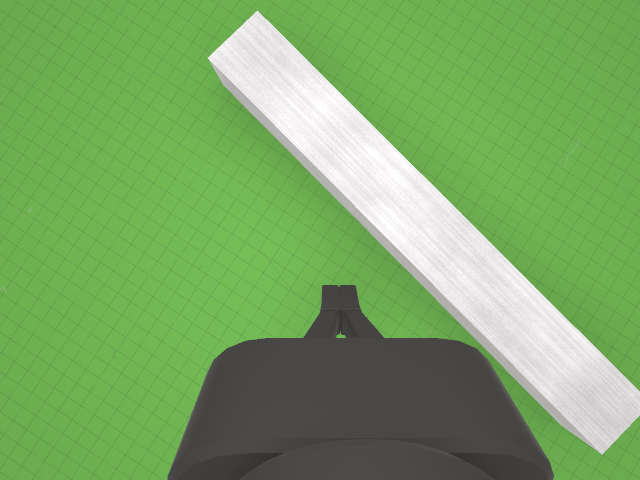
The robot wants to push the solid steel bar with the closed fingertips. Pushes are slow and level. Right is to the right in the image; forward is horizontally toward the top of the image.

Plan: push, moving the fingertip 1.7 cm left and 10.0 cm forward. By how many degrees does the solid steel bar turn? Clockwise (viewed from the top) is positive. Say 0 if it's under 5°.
11
